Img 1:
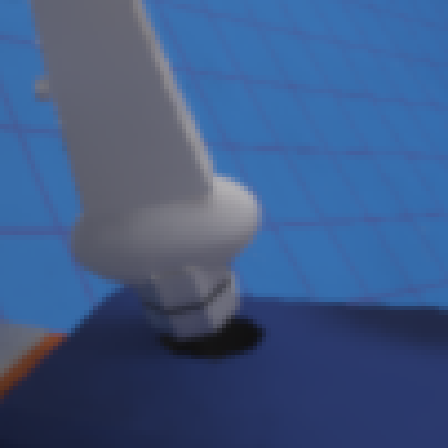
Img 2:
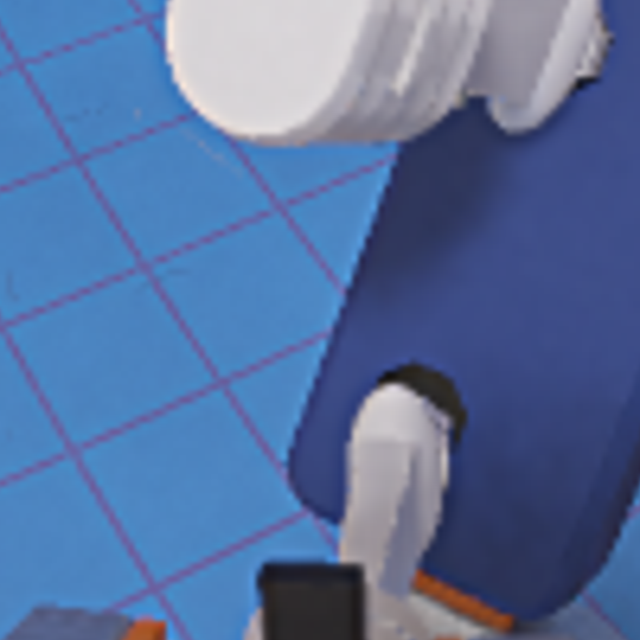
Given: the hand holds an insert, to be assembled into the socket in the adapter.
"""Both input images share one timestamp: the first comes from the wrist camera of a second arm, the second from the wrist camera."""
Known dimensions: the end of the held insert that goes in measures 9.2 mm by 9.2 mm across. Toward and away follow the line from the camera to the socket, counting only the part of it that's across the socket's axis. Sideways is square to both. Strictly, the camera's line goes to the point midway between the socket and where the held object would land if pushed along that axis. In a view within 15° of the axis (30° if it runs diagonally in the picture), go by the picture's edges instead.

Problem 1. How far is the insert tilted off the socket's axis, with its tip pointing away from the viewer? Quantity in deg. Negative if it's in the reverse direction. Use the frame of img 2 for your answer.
10
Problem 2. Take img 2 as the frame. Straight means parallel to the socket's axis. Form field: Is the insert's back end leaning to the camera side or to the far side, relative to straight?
The back end leans 10° to the camera side.
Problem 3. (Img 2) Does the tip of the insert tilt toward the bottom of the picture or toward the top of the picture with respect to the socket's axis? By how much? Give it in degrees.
19° up
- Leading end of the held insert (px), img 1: (194, 305)
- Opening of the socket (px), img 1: (212, 336)
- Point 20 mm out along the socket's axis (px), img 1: (194, 150)
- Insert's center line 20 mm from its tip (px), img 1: (132, 146)
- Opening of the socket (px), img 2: (417, 414)
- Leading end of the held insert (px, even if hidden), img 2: (406, 434)
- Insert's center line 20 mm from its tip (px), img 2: (383, 524)
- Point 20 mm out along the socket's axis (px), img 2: (332, 452)
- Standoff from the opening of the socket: 3.7 mm
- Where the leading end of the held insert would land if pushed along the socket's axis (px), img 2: (420, 427)
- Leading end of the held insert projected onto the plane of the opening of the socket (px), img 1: (198, 338)
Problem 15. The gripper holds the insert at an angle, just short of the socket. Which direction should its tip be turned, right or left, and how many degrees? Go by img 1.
Left, 12 degrees
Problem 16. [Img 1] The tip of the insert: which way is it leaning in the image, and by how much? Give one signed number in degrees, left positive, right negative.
-12°
